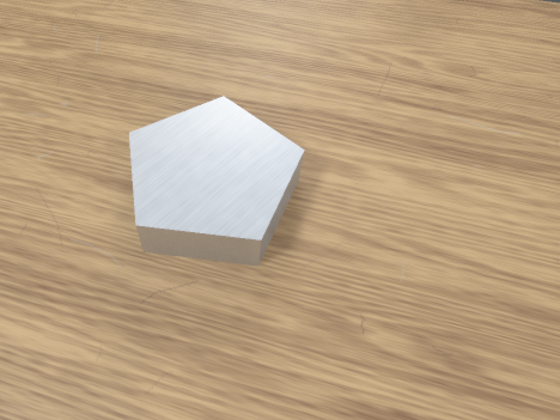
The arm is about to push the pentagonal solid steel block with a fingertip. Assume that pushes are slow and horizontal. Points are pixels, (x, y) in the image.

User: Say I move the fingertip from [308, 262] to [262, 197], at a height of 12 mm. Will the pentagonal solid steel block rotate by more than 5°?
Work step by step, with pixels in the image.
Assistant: In the image, it goes mostly up.
The center of mass is at [211, 178].
The push's line passes right of the center of mass.
Pushing up, right of the center of mass, turns it counterclockwise.
Answer: Yes
